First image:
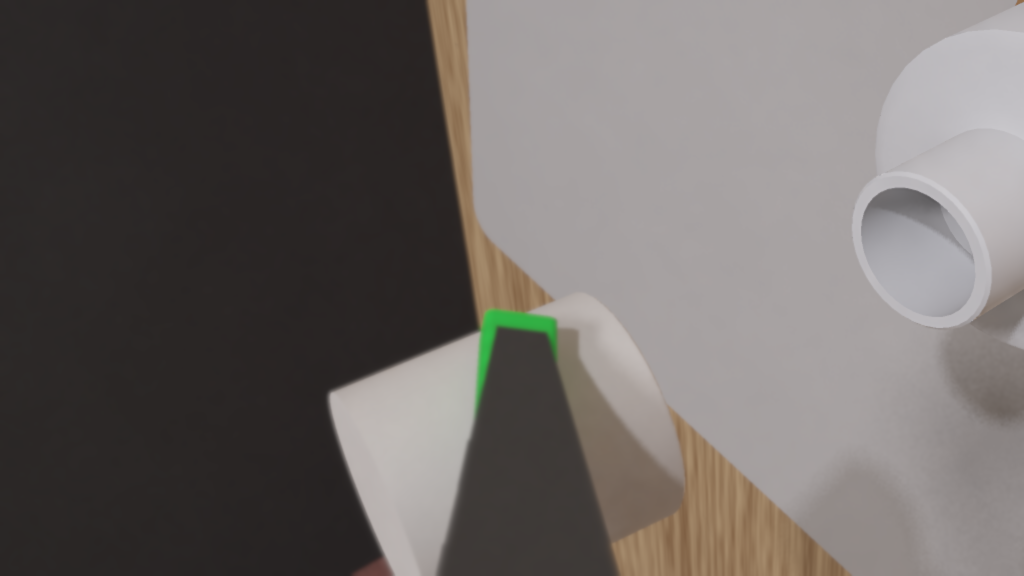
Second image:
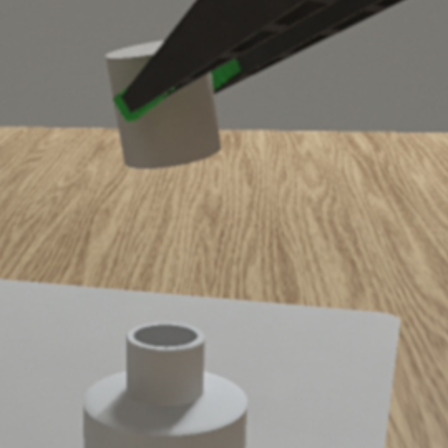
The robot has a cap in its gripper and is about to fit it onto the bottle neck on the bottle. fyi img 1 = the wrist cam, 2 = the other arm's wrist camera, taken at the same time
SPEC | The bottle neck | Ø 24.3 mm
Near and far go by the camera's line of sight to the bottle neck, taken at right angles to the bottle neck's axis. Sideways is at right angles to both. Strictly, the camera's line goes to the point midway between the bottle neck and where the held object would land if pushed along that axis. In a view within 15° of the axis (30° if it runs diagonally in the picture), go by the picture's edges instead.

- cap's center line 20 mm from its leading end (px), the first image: (470, 469)
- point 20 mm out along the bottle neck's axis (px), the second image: (166, 273)
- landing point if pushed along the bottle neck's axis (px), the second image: (170, 331)
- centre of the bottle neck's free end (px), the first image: (915, 253)
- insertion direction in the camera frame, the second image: [0.00, 0.94, 0.33]
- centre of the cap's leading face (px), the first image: (621, 402)
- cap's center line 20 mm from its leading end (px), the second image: (161, 87)
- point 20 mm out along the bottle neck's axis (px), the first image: (815, 309)
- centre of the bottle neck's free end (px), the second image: (165, 335)
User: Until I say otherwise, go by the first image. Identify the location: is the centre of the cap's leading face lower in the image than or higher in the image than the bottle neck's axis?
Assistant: higher
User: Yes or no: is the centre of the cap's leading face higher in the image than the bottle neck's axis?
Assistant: yes
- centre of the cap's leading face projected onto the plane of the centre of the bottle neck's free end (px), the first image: (926, 232)
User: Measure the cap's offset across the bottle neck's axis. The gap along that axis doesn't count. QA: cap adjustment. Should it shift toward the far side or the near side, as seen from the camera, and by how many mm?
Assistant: Far side, 3.9 mm
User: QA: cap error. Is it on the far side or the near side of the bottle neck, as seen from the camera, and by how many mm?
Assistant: Near side, 3.9 mm
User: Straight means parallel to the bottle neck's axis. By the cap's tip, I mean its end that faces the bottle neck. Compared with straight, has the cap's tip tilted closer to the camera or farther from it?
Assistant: Closer to the camera.
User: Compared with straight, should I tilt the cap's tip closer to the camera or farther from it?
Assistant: Farther from the camera.
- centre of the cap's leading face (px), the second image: (172, 156)
